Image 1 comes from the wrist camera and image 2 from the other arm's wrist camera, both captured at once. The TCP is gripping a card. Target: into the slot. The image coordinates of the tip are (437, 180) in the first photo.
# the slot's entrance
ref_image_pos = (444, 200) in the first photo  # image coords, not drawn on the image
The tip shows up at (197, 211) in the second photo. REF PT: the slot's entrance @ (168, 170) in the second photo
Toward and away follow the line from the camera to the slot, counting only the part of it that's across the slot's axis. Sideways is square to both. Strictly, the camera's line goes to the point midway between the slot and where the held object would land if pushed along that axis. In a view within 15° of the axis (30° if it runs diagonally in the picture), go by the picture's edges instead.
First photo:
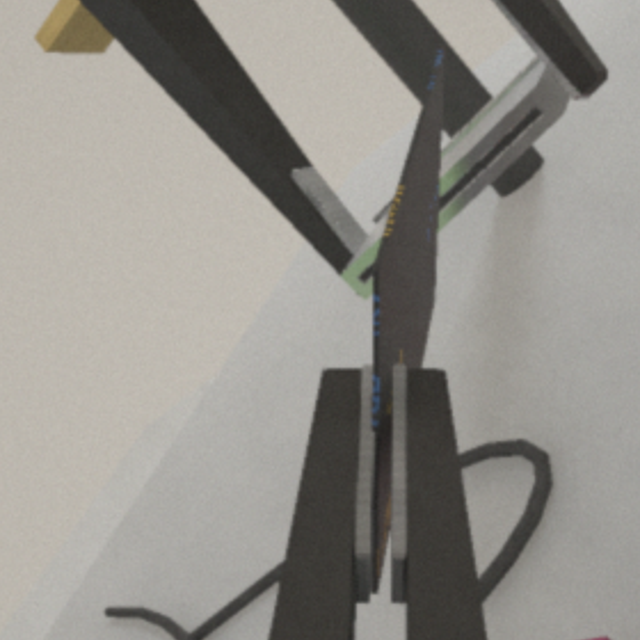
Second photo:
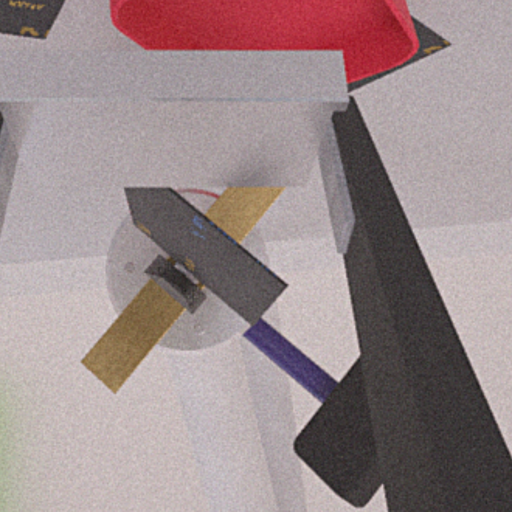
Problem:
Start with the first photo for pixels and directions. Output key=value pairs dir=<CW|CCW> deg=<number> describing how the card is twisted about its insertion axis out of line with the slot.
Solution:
dir=CCW deg=41

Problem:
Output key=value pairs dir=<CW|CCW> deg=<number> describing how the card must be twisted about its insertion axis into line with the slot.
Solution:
dir=CW deg=41

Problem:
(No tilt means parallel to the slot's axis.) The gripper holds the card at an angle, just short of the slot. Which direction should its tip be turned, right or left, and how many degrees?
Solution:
Right, 8 degrees

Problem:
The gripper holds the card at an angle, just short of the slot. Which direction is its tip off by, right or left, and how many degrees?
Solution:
Left, 8 degrees

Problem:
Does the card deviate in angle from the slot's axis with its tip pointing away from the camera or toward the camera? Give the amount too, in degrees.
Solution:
Toward, 2°

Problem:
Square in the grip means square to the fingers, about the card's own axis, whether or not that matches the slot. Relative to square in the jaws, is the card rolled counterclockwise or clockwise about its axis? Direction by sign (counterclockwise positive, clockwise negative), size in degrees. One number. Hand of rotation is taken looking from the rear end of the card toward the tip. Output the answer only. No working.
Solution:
0

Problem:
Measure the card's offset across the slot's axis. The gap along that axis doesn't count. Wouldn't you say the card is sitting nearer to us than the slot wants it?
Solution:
Yes
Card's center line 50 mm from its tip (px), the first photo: (407, 310)
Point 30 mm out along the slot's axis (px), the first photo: (412, 254)
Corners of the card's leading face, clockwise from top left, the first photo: (440, 51), (445, 51), (435, 293), (431, 292)
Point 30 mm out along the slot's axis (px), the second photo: (169, 220)
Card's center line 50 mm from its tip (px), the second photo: (193, 252)
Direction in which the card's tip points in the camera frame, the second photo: [-0.01, -0.37, -0.93]
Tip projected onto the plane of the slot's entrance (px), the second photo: (198, 191)
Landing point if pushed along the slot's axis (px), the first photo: (449, 162)

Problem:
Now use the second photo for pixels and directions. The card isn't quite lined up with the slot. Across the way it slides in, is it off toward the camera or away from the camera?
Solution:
toward

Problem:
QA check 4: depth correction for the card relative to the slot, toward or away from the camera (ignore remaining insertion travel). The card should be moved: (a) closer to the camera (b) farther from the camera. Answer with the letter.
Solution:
b

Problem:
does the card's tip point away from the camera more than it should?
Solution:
no

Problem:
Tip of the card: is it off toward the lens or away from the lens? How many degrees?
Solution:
Toward the lens, 8°
